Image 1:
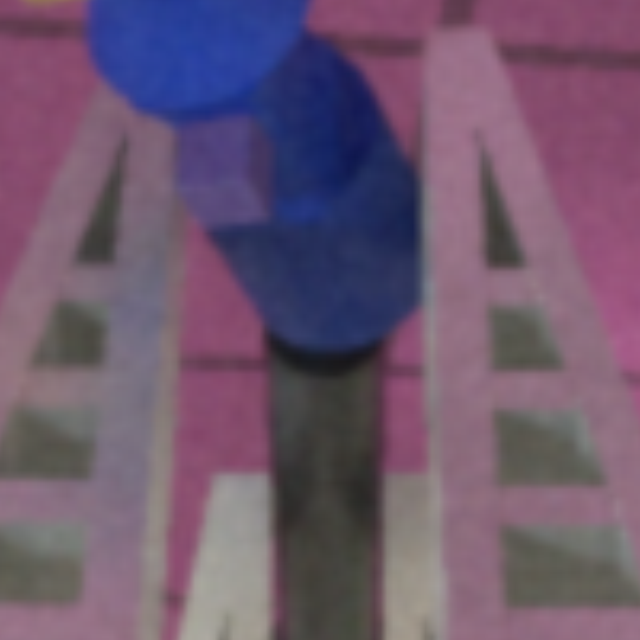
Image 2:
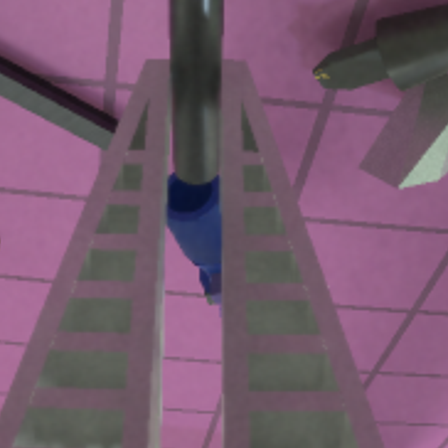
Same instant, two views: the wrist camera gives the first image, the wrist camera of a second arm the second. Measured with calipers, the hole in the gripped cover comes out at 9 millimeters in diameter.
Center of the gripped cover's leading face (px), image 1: (346, 261)
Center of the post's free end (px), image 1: (325, 322)
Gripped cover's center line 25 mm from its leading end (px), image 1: (216, 37)
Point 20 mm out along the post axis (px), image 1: (322, 155)
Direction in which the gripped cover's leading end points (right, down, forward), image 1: [0.26, 0.52, 0.81]
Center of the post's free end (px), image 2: (196, 165)
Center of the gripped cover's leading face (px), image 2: (188, 192)
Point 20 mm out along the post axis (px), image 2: (196, 228)
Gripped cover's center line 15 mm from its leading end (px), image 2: (212, 236)
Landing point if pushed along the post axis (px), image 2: (188, 166)
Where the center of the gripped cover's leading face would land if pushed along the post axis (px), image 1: (346, 324)

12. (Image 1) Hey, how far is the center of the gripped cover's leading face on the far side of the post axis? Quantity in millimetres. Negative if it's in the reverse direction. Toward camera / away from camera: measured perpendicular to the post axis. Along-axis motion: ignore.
-0.2

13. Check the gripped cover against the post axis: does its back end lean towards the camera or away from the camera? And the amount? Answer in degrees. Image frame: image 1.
Away, 0.6°

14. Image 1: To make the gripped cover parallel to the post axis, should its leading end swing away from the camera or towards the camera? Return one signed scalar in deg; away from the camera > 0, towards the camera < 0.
0.6

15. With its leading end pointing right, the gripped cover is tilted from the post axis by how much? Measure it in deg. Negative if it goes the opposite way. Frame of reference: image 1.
16.9

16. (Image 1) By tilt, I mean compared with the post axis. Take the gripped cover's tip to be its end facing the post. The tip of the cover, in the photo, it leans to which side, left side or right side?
right

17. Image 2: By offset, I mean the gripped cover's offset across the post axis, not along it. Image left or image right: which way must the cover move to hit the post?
Image right

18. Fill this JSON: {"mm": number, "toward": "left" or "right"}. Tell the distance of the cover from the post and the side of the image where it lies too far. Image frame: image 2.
{"mm": 1.4, "toward": "left"}
